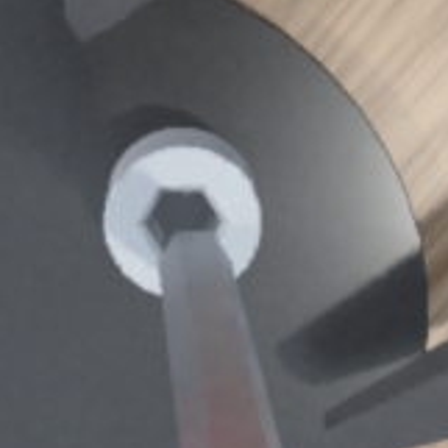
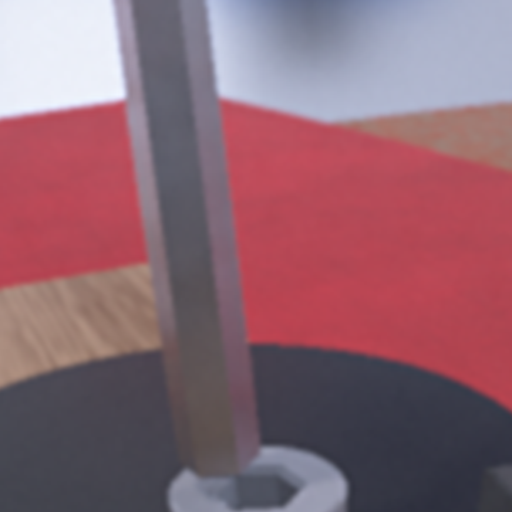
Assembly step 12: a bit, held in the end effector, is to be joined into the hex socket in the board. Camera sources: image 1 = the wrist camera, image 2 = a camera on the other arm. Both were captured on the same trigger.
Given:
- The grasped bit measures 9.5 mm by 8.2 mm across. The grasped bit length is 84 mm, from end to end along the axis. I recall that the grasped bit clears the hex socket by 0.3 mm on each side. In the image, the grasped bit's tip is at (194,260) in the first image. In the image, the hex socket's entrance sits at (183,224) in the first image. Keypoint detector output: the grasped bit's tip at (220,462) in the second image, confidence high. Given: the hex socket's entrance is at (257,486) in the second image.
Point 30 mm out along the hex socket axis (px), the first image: (187,299)
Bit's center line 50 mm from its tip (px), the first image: (228,435)
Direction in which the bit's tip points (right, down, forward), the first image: [-0.09, -0.37, 0.93]
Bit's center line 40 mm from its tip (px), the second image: (174,113)
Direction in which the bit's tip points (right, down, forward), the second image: [0.12, 0.92, 0.36]
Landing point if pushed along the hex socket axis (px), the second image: (222,485)
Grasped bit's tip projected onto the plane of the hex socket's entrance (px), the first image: (193,253)
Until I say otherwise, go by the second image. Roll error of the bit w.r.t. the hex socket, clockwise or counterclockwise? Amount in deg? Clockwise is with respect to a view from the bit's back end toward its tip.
Clockwise, 2°
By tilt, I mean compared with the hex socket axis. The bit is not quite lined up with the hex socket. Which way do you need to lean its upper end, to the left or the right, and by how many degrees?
To the right, 3°
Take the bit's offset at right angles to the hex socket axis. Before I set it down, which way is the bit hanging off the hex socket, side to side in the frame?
Left
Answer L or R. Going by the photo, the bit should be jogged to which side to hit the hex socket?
R
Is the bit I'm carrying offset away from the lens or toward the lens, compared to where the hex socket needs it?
It's offset away from the lens.
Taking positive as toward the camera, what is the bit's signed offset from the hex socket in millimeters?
-0.9 mm
